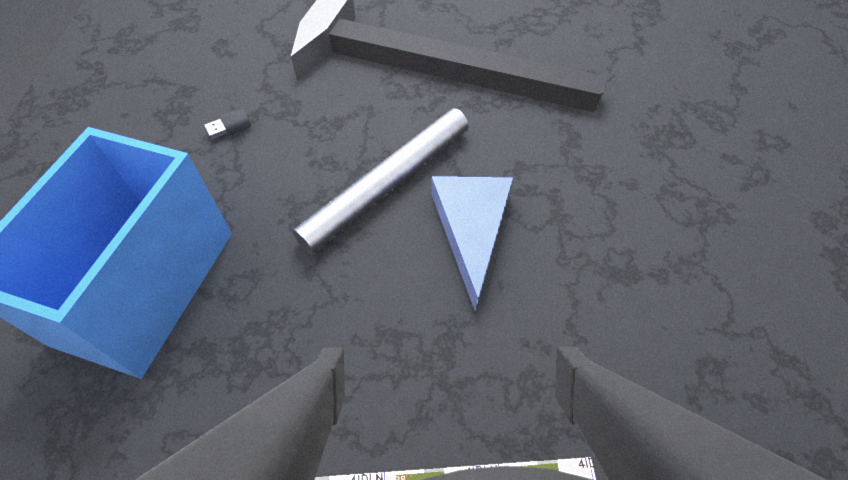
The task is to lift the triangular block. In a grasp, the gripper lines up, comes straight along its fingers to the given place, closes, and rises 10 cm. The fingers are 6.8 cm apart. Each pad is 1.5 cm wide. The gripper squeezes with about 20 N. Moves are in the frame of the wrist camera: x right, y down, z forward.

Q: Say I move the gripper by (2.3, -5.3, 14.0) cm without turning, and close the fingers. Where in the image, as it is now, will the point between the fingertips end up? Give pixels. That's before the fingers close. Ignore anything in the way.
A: (476, 222)

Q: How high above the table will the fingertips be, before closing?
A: 2.3 cm

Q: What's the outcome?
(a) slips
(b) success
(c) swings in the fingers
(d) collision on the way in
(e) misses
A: a
